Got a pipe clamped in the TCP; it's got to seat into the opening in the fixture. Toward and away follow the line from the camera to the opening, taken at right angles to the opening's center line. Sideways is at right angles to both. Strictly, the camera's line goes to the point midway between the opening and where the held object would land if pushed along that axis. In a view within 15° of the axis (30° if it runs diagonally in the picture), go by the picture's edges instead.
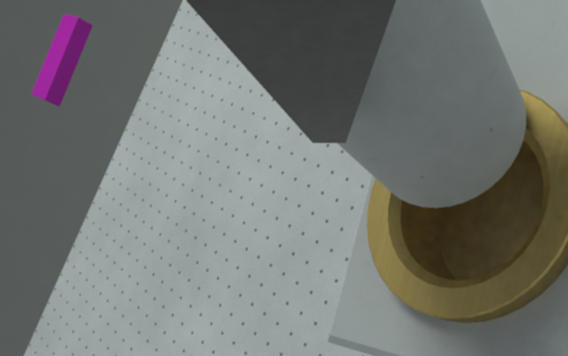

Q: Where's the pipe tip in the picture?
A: (444, 130)
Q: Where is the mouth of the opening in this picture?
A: (462, 198)
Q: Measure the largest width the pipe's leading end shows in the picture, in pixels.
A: 166 px
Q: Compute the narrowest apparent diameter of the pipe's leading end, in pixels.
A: 137 px
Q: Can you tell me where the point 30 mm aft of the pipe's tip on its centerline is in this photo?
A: (384, 46)
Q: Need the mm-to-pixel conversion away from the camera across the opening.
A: 4.0
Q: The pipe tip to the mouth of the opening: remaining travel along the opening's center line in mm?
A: 5.7 mm
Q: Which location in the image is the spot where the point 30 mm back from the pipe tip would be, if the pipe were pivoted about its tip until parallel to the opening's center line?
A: (352, 58)
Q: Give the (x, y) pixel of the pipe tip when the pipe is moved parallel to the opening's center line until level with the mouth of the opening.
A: (458, 141)
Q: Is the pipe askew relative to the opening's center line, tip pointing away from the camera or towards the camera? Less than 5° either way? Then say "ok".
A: Away
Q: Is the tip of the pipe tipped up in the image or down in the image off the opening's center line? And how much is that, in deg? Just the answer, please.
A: Down, 8°
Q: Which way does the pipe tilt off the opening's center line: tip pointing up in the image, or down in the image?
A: Down
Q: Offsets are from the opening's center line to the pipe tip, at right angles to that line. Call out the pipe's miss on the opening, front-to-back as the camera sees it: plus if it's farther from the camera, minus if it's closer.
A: +9.2 mm
